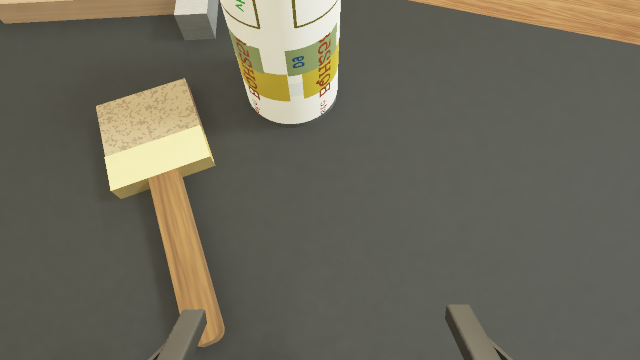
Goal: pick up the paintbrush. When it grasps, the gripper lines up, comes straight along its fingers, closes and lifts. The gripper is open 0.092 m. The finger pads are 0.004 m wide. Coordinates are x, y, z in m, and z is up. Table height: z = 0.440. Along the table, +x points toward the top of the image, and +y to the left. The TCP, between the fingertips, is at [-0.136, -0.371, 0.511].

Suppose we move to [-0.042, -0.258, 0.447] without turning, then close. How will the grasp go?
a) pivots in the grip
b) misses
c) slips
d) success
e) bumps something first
d

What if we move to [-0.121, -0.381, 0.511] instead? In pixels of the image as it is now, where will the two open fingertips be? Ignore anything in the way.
[235, 276] and [464, 271]

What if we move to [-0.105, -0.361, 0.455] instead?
[225, 269] and [390, 265]

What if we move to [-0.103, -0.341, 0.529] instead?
[124, 220] and [366, 215]
